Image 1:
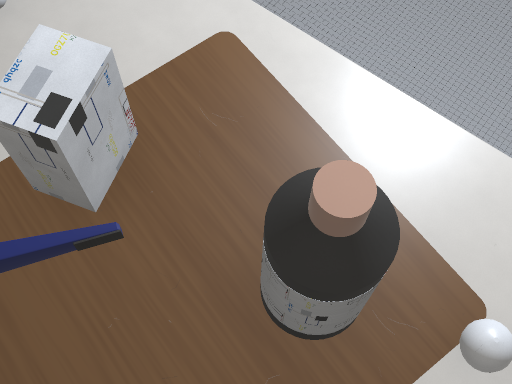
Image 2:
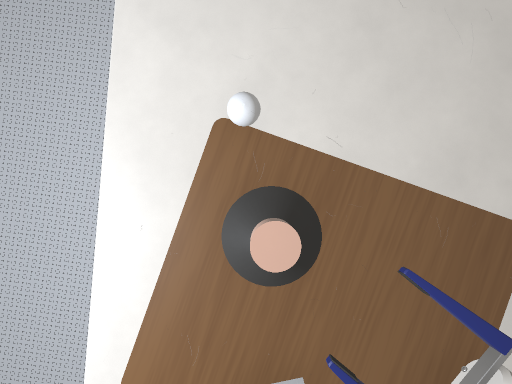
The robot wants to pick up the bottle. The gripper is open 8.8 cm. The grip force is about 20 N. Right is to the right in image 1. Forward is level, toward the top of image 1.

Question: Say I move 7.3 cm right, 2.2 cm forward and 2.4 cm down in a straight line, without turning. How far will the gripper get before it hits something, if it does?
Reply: All the way
